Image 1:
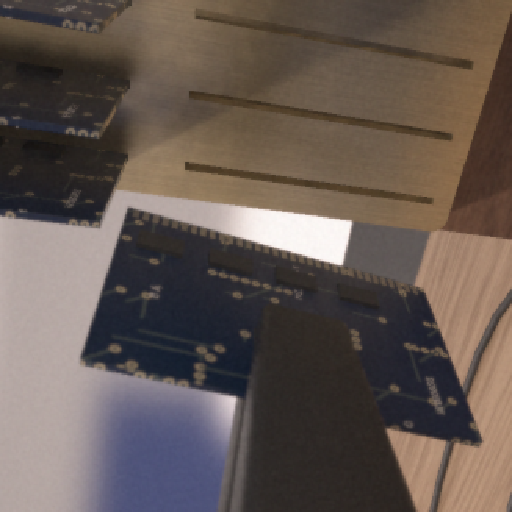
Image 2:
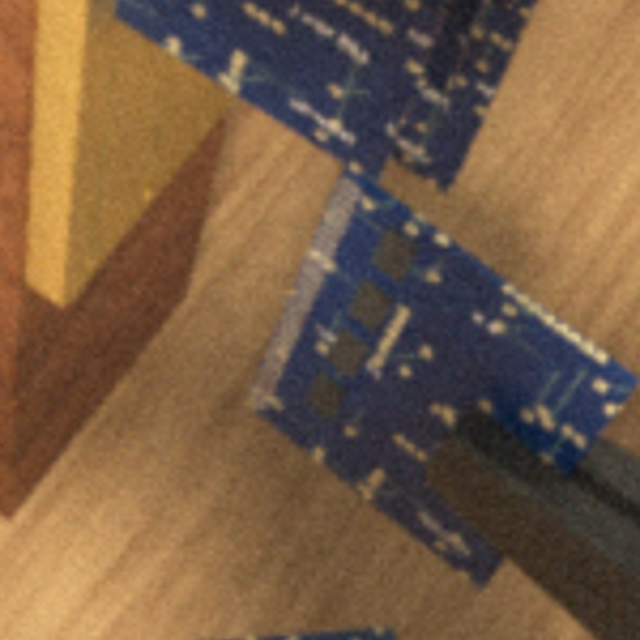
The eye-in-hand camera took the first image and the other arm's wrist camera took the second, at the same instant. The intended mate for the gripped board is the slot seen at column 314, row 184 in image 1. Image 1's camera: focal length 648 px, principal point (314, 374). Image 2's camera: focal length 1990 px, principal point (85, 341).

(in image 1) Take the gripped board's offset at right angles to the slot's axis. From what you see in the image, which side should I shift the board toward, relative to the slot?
The right
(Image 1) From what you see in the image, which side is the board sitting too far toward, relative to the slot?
The left
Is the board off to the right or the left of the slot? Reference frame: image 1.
It's off to the left.
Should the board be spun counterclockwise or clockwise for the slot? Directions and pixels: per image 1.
Counterclockwise
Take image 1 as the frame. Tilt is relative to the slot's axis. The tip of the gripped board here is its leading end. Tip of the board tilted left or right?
Right
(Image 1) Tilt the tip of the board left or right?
Left
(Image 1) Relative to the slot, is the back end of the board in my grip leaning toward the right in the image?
No
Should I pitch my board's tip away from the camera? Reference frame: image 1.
Yes.
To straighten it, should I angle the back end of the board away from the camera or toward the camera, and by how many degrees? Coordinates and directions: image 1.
Toward the camera, 4 degrees
